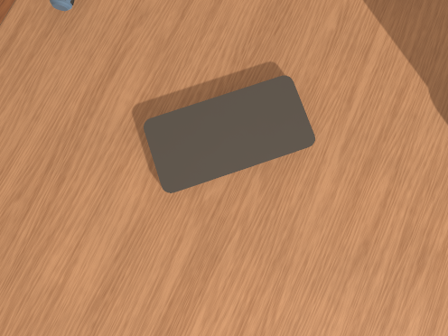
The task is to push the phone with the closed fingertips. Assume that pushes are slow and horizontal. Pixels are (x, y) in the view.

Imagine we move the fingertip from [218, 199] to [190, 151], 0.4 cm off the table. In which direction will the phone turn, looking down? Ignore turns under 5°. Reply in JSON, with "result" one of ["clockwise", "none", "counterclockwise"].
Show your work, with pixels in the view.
In the view, it goes mostly up.
The center of mass is at [228, 133].
The push's line passes left of the center of mass.
Pushing up, left of the center of mass, turns it clockwise.
Answer: {"result": "clockwise"}
